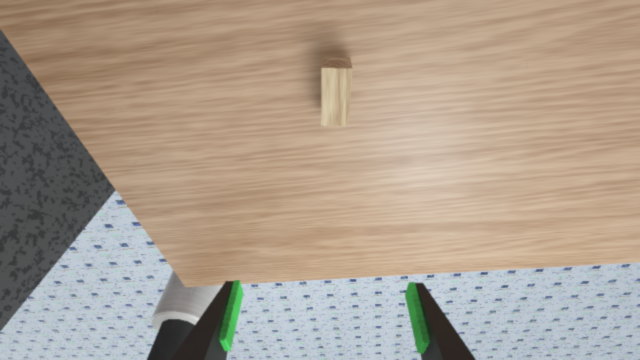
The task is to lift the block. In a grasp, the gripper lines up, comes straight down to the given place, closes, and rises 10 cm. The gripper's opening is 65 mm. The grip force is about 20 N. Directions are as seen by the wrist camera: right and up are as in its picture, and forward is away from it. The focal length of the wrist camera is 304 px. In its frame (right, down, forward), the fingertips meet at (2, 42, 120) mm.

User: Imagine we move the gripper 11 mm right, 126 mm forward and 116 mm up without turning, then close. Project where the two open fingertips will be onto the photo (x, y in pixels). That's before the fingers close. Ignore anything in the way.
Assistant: (295, 89) and (375, 89)

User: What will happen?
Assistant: It's held firmly, and lifts cleanly.
